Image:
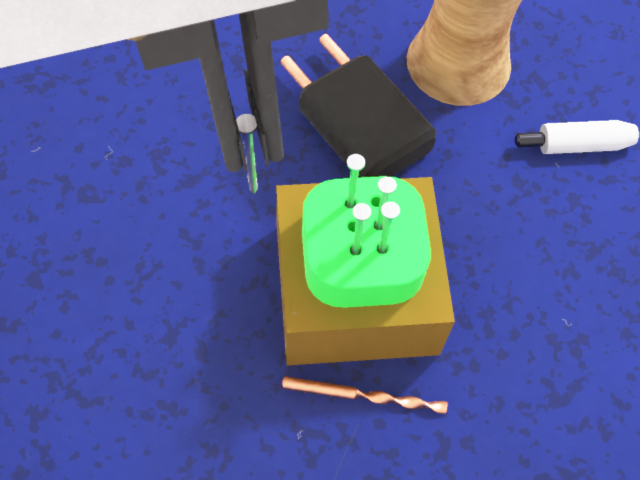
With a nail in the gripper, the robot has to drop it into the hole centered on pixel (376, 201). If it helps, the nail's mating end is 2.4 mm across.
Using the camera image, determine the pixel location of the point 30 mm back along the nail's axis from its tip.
[248, 140]
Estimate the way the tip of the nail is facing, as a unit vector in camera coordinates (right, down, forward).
[-0.01, 0.40, 0.92]
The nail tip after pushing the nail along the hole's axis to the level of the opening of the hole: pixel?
[257, 247]
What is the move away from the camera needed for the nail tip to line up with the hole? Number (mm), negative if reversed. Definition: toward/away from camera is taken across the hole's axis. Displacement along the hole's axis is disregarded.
20
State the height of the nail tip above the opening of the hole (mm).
34 mm
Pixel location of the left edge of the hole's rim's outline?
[370, 200]
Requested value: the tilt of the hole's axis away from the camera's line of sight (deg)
29 degrees
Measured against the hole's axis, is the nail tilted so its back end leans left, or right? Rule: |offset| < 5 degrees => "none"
none
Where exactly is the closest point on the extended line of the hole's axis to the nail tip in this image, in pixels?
[387, 143]
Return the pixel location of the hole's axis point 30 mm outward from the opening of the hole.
[385, 151]
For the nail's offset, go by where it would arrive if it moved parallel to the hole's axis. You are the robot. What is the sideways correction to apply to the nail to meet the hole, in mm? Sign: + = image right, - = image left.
+37 mm
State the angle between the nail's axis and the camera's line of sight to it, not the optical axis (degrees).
27 degrees
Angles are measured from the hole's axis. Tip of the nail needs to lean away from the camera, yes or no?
No
